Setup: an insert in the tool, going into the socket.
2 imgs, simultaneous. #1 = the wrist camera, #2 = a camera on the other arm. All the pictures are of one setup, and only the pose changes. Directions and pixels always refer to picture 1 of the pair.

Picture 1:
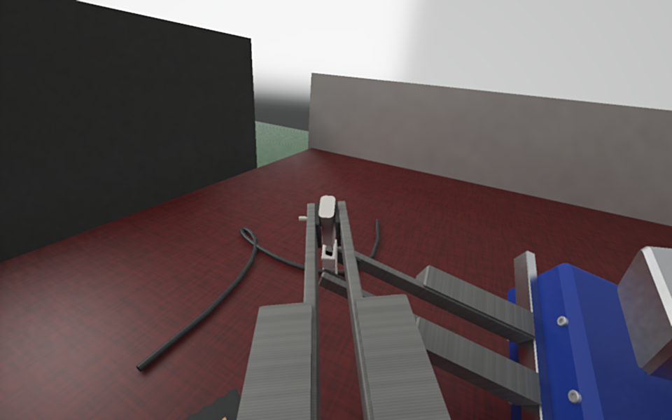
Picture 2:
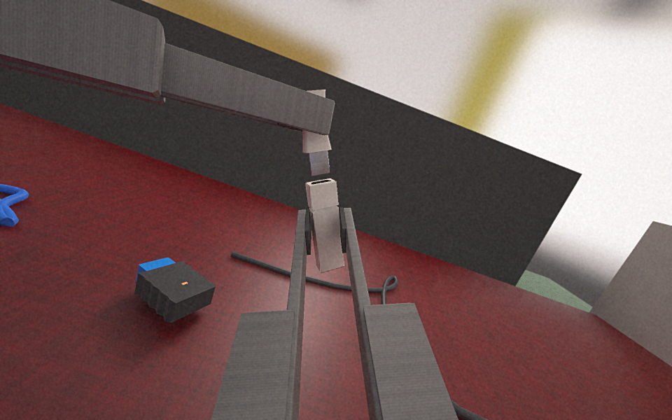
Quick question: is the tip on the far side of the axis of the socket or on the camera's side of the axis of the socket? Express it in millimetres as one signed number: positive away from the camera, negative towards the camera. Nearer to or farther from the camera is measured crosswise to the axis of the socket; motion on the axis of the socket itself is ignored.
0.0
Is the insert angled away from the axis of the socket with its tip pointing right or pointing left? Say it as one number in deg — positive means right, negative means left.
0
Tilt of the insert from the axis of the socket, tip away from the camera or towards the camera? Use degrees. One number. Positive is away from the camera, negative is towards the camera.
0
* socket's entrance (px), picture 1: (329, 248)
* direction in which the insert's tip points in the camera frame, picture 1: [0.02, 0.61, 0.79]
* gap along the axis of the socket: 3.5 mm

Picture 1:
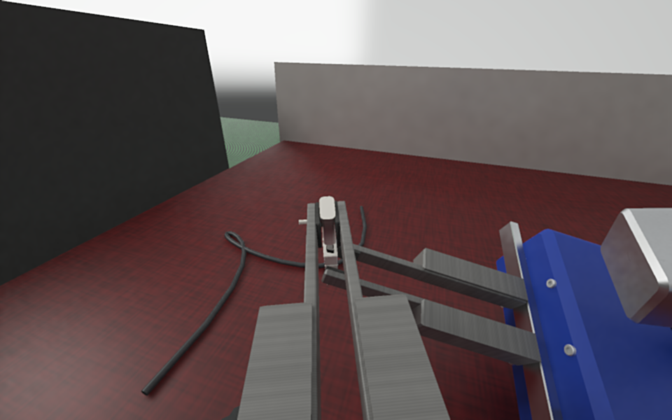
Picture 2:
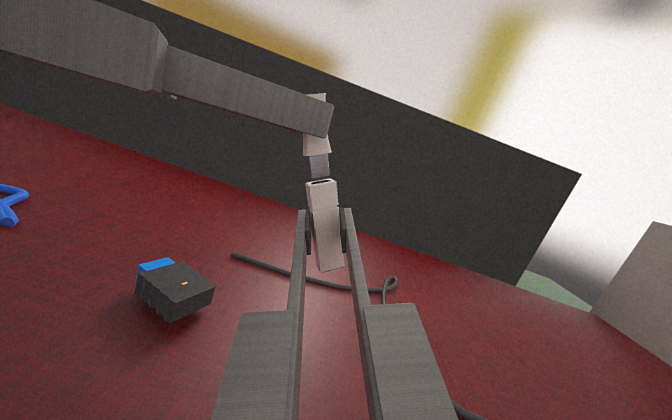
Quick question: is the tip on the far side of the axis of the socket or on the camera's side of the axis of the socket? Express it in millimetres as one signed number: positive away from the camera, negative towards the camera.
0.0
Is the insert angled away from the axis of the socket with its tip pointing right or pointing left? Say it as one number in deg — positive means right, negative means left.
0
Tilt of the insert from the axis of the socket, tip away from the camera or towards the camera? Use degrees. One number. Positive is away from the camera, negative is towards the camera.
0
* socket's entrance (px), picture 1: (329, 245)
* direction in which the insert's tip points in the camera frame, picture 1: [0.01, 0.57, 0.82]
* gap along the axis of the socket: 2.3 mm

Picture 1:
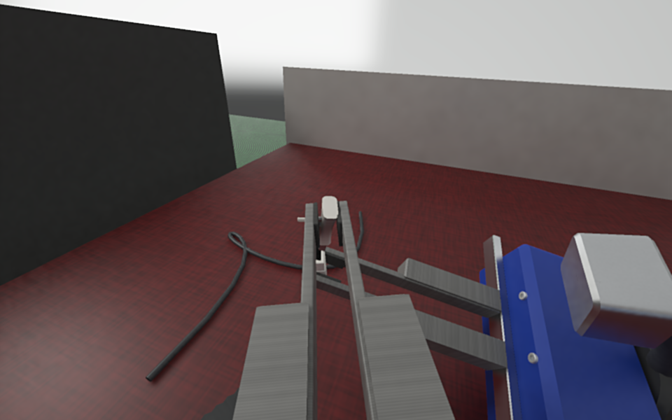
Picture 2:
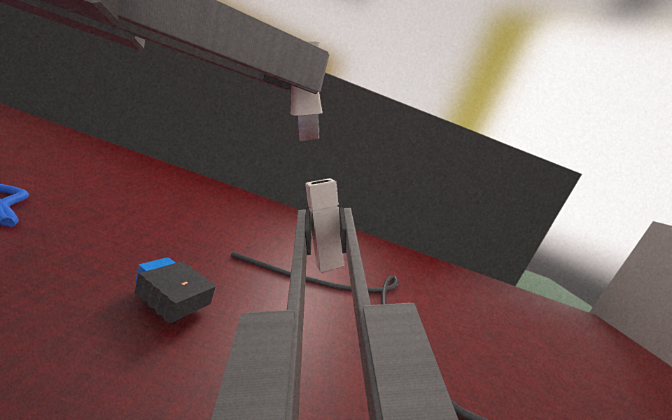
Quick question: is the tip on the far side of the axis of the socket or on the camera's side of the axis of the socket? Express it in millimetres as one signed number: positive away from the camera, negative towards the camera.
-4.1
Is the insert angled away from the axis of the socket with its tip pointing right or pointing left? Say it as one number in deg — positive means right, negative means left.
-10
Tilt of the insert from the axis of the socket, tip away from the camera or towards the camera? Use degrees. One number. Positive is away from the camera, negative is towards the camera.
0
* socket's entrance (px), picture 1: (317, 253)
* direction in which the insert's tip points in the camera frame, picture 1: [-0.15, 0.59, 0.79]
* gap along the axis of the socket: 17.8 mm
